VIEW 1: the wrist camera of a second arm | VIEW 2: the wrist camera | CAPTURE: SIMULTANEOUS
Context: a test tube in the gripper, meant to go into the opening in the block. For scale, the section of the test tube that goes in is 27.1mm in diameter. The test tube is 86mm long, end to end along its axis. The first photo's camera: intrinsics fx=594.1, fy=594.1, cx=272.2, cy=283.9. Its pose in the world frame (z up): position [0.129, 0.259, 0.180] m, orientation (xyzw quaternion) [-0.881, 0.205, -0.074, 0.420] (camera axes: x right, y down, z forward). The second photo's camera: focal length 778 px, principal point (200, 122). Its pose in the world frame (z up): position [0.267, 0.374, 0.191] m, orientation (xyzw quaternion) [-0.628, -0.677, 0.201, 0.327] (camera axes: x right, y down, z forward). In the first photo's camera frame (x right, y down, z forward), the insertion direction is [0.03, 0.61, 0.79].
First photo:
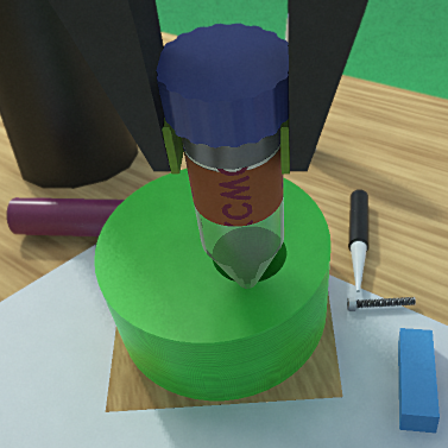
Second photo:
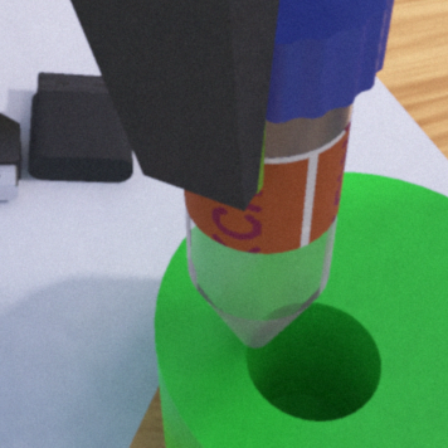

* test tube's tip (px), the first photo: (247, 281)
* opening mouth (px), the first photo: (249, 253)
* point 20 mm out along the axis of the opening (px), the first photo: (245, 215)
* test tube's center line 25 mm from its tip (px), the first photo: (242, 233)
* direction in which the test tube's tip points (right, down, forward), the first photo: [0.03, 0.61, 0.79]
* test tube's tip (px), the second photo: (255, 333)
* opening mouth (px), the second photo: (313, 357)
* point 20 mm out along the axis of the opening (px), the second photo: (321, 299)
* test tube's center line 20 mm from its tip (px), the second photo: (257, 274)
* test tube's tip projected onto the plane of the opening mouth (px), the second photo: (255, 334)
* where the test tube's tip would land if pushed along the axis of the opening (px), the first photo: (247, 281)
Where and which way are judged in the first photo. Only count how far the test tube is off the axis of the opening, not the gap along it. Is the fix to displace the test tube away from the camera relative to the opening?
Yes
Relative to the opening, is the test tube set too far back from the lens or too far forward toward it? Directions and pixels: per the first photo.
Too far forward toward the lens, 12.9 mm.
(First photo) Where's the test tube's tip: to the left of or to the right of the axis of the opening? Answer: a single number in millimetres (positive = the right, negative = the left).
-1.7
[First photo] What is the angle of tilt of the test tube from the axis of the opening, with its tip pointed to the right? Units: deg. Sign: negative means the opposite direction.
0
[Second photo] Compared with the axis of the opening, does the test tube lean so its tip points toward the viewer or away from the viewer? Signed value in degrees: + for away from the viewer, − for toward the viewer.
0
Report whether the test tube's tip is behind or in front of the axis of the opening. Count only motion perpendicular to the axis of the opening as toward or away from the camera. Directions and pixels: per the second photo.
behind
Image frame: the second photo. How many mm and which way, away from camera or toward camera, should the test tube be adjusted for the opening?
3.9 mm toward the camera.
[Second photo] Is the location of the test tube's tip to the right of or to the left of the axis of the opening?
left
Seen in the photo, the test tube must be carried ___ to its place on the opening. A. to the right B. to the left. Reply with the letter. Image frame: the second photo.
A
